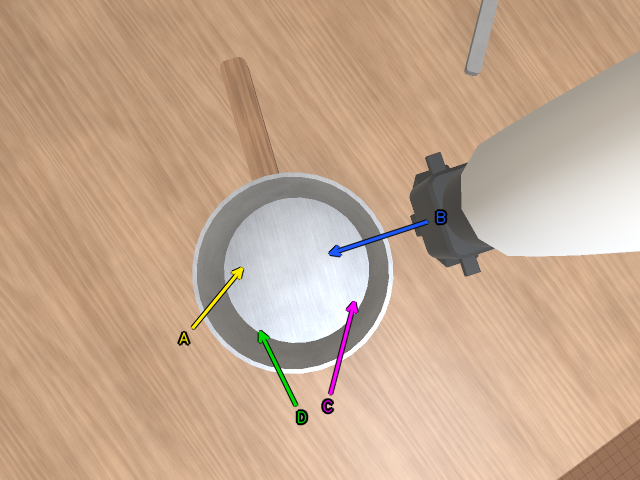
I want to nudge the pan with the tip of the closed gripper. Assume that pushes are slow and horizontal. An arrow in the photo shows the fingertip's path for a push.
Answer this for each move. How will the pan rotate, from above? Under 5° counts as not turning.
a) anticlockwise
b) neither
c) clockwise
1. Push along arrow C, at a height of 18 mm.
a
